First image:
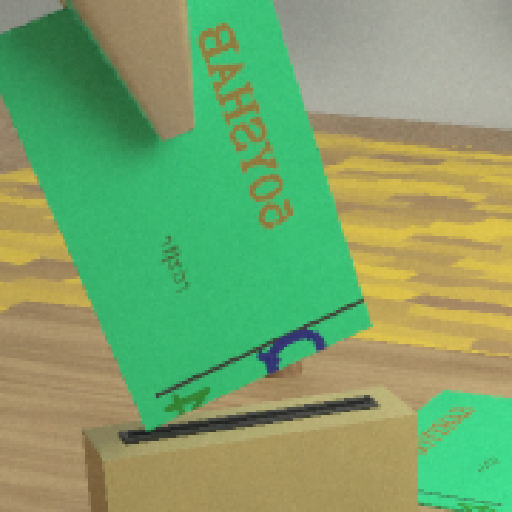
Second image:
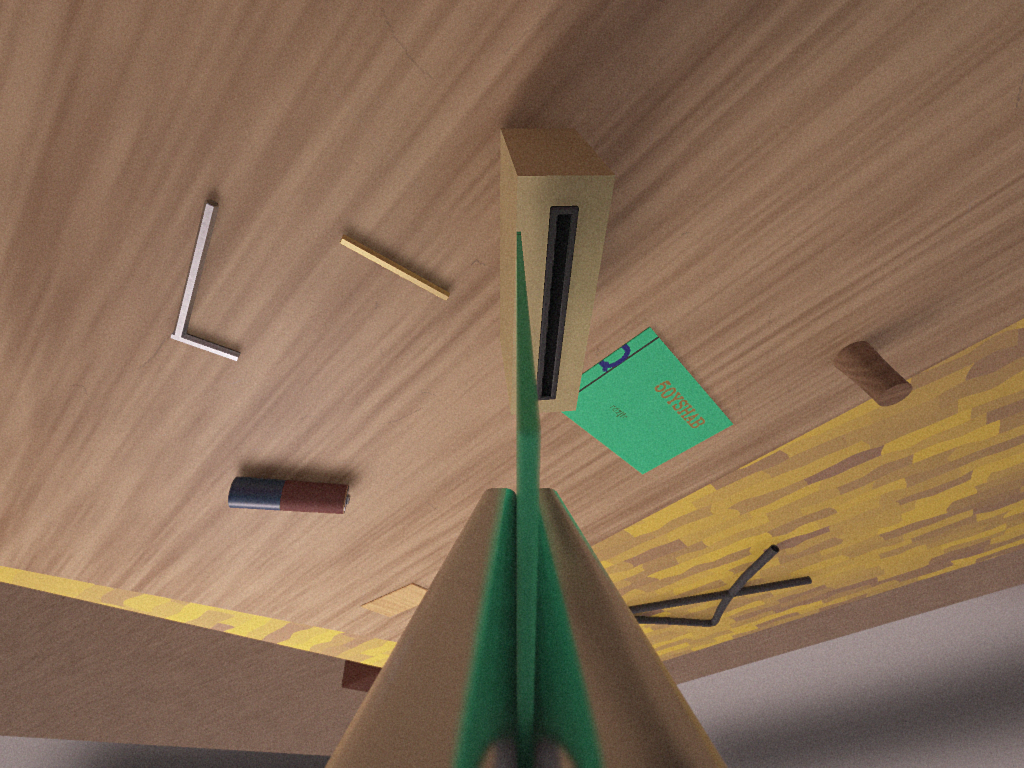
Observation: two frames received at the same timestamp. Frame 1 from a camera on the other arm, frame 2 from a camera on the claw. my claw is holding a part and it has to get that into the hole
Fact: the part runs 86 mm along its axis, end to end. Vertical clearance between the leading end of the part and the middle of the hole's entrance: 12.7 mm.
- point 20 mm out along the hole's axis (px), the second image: (569,369)
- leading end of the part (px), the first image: (260,377)

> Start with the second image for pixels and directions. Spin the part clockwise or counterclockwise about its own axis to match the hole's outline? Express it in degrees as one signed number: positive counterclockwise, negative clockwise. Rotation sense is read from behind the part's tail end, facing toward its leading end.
-1

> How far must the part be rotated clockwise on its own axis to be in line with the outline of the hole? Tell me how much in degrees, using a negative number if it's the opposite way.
1
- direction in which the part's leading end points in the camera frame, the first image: [0.25, 0.76, 0.60]
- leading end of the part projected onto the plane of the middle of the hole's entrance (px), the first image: (263,433)
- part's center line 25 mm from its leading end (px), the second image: (518,393)
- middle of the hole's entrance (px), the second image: (554,320)
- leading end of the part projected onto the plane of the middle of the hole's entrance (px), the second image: (512,319)
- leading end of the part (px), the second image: (518,349)

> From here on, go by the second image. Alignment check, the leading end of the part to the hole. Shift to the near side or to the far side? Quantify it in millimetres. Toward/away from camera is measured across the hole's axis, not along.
far side, 3.7 mm

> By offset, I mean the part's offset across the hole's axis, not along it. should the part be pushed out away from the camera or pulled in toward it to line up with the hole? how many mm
pushed out away from the camera, 3.7 mm
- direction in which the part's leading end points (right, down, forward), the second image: [0.00, -0.42, 0.91]
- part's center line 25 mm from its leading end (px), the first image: (223,277)
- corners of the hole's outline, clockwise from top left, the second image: (558,215), (571,215), (551,396), (541,397)
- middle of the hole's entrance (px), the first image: (251,416)

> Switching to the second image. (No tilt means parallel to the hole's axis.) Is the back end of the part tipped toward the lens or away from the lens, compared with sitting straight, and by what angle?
Toward the lens, 19°

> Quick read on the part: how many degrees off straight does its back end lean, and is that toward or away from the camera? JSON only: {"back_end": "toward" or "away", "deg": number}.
{"back_end": "toward", "deg": 19}
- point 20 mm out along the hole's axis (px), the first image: (247,330)

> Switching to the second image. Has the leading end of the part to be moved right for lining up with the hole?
yes

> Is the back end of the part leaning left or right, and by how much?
Left, 2°

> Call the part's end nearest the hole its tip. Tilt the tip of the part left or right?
Left
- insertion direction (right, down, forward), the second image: [-0.11, -0.67, 0.73]

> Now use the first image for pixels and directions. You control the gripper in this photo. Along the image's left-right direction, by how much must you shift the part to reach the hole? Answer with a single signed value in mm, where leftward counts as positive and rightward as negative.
+2.4 mm

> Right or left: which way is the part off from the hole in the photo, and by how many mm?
Right, 2.4 mm
